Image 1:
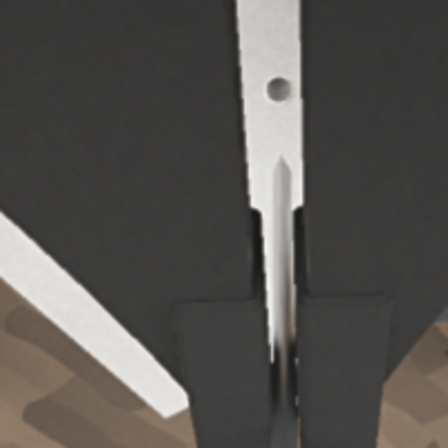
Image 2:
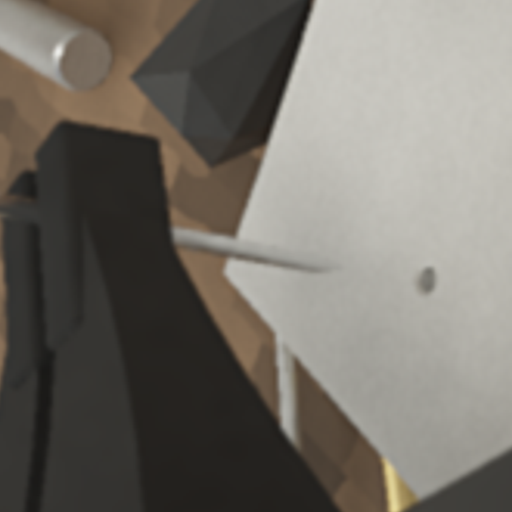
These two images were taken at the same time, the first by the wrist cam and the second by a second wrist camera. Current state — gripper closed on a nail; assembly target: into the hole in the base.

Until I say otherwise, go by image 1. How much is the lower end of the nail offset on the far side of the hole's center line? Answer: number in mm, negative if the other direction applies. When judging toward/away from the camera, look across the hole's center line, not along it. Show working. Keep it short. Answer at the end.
Image 1: tip at [281, 155], hole at [278, 91]
Image 2: tip at [341, 267], hole at [425, 279]
Let g be the gap along the axis, d the offset away from image 1's camera, and s the offset to the right in image 1
s ≈ 0.0 mm
In image 1 it looks 6.0 mm out along the axis: 0.45 g + 0.89 d = 6.0
In image 2 it looks 8.5 mm out along the axis: 0.74 g + 0.33 d + 0.58 s = 8.5
Solving: g = 10.9 mm, d = 1.2 mm
Answer: 1.2

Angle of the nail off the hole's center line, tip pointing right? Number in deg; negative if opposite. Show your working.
Tip at [281, 155]
30 mm back along its center line: [284, 391]
If it were straight, that would be at [292, 361]
The difference has a component of 9.3 px left
At about 12.61 px/mm, that's 9.3 / 12.61 = 0.7 mm
Its back end leans asin(0.7 / 30) = 1° that way, so its tip points right
Answer: 1

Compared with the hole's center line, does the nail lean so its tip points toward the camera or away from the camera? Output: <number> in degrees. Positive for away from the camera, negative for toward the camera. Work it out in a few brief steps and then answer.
If it were straight, the nail would be seen about 30° from end-on
It's seen about 37° from end-on
Its back end leans 37 - 30 = 7° away from the camera, so its tip points toward the camera
Answer: -7

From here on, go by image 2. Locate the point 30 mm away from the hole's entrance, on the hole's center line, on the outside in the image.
[181, 275]

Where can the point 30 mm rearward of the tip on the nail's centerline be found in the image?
[71, 218]

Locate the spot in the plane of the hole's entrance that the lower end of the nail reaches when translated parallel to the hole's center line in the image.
[422, 268]

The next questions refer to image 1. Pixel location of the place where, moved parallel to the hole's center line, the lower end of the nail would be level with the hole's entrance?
[278, 102]
